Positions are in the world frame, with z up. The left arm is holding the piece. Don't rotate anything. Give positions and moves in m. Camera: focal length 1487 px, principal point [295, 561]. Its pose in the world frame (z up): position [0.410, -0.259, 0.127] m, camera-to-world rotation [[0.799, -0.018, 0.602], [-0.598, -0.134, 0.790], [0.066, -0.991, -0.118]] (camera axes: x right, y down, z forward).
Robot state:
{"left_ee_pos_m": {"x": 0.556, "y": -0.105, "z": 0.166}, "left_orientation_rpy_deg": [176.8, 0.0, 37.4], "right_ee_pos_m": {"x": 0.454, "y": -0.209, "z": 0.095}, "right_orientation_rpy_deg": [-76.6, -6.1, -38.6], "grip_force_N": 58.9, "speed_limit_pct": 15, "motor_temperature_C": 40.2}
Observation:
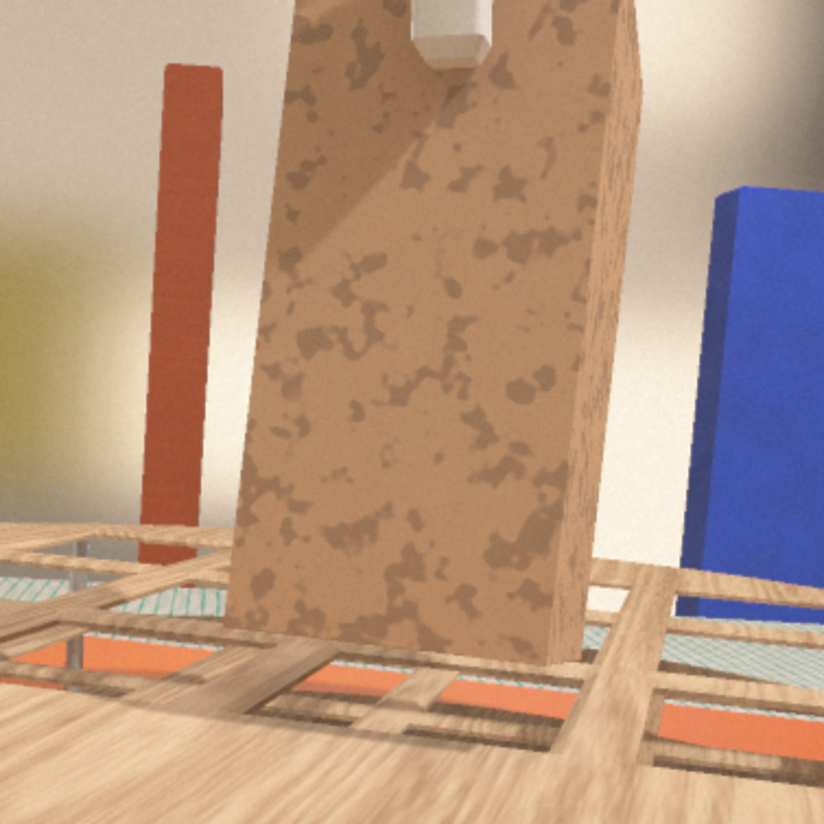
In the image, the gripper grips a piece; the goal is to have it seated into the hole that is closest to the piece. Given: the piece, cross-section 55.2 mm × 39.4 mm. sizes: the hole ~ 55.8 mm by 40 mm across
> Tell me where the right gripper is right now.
{"x": 0.454, "y": -0.209, "z": 0.095}
